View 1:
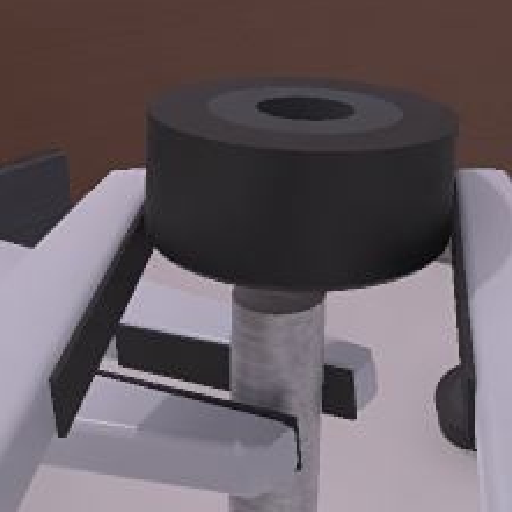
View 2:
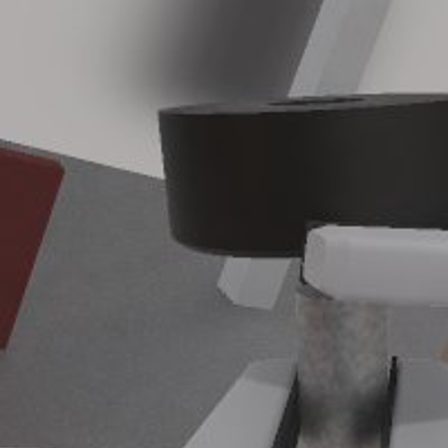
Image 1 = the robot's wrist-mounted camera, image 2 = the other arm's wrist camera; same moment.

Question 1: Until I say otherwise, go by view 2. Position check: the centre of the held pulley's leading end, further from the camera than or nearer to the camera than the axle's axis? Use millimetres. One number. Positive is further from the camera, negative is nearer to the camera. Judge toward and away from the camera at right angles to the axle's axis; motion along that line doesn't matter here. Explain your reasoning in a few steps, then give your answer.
View 2: leading end at [325, 227], axle at [341, 288]
View 1: leading end at [299, 231], axle at [279, 292]
Let g be the gap along the axis, d the offset away from view 2's camera, and s the offset to the right in view 2
s ≈ -1.6 mm
In view 2 it looks 6.5 mm out along the axis: 0.97 g + 0.24 d = 6.5
In view 1 it looks 1.9 mm across the axis (right is positive): 0.88 d - 0.48 s = 1.9
Solving: g = 6.4 mm, d = 1.3 mm
So: 1.3

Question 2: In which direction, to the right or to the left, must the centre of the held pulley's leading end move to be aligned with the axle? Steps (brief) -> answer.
Leading end at [325, 227], axle at [341, 288]
Gap along the axis ≈ 6.3 mm
Pushed straight on, it lands at [326, 285]
Its miss has a component of 15.3 px to the left
Scale that way ≈ 9.47 px/mm
Offset = 15.3 / 9.47 = 1.6 mm
So: right

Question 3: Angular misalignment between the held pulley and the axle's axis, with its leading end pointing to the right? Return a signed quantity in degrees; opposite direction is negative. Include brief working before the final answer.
Leading end at [325, 227]
10 mm back along its center line: [318, 132]
If it were straight, that would be at [322, 132]
The difference has a component of 4.3 px to the left
At about 9.76 px/mm, that's 4.3 / 9.76 = 0.4 mm
Its rear end leans asin(0.4 / 10) = 2° that way, so its leading end points to the right
So: 2
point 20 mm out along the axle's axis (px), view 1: [284, 105]
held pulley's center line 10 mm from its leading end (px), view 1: [304, 137]
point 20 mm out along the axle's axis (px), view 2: [337, 96]
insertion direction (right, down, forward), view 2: [0.00, 0.98, 0.20]
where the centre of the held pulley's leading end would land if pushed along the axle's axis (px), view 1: [297, 288]
